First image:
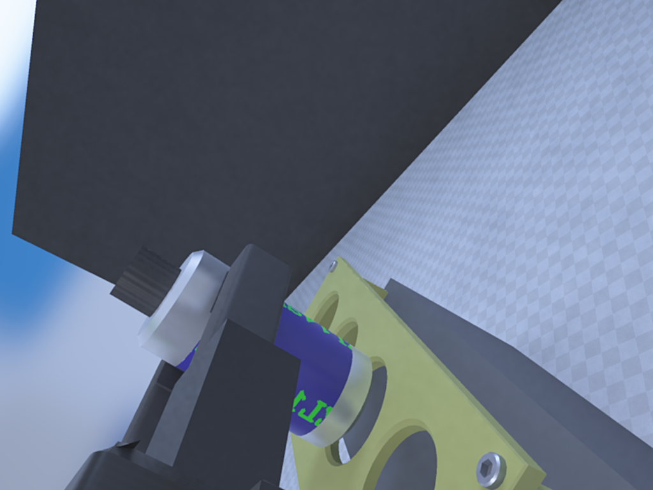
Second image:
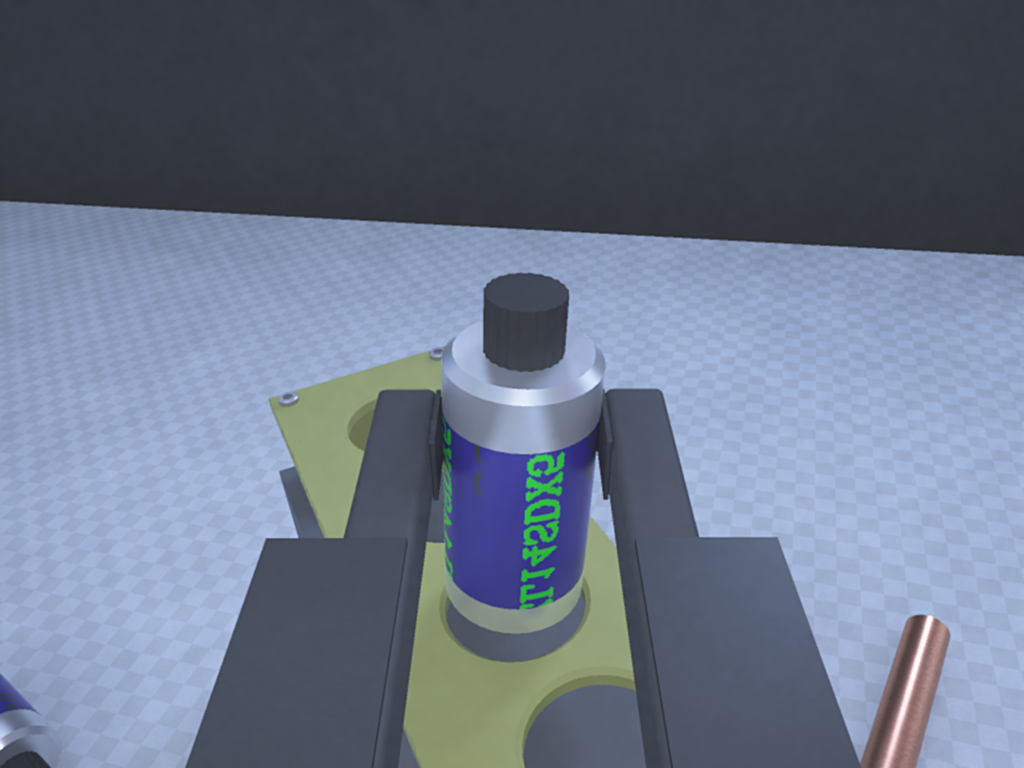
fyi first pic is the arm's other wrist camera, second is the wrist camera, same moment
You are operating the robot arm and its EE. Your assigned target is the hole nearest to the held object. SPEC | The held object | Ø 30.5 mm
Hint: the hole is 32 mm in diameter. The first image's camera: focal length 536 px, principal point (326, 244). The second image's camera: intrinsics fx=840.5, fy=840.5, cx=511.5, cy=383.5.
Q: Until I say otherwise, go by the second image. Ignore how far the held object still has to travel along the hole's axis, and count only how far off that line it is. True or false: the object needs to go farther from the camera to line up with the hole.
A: False
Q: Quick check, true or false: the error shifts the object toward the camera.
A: False
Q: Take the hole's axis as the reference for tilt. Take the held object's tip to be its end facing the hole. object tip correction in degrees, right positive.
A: 6
